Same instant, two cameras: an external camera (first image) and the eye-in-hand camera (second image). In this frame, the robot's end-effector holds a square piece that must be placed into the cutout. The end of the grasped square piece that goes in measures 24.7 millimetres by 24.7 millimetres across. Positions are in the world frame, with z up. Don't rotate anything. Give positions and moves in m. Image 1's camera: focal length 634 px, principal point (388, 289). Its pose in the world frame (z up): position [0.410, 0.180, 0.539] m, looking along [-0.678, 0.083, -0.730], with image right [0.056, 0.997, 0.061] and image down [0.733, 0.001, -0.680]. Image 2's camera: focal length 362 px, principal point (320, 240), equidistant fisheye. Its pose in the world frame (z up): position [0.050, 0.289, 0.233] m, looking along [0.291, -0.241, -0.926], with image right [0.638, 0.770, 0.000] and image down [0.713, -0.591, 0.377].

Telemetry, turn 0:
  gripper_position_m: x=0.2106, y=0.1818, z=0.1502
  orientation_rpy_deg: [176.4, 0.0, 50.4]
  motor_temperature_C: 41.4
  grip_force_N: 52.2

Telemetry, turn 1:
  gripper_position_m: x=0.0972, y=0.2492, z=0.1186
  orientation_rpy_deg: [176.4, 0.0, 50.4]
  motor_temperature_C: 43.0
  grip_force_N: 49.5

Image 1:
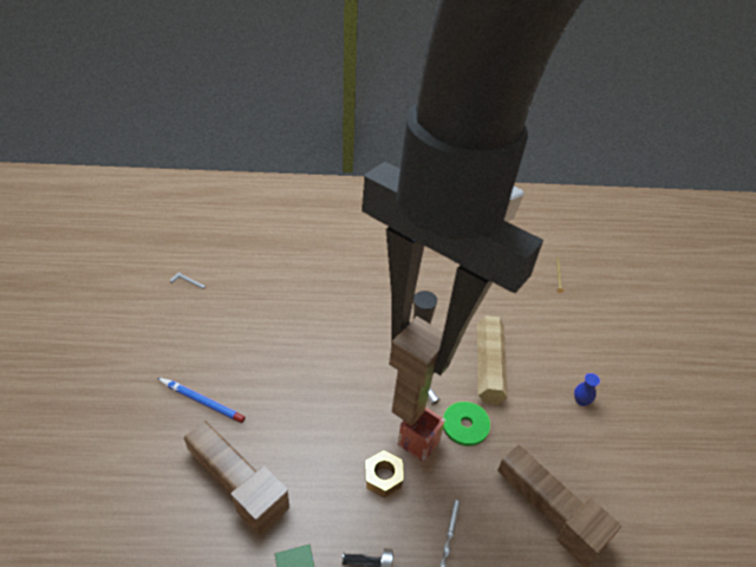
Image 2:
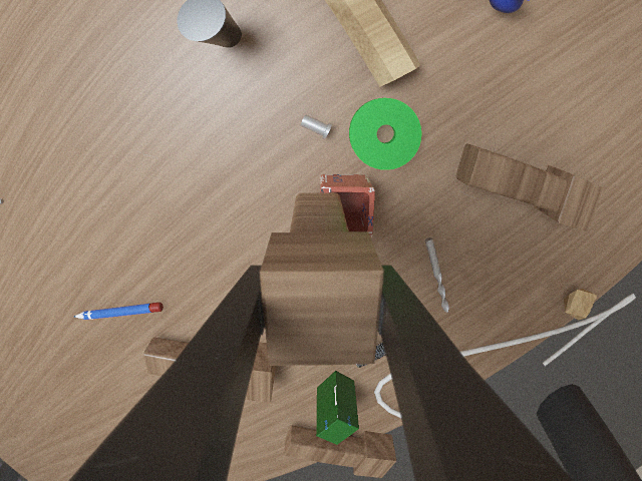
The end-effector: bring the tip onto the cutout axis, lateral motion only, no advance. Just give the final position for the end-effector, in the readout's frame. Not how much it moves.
x=0.1086, y=0.2617, z=0.1186

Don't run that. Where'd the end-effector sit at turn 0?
x=0.2106, y=0.1818, z=0.1502
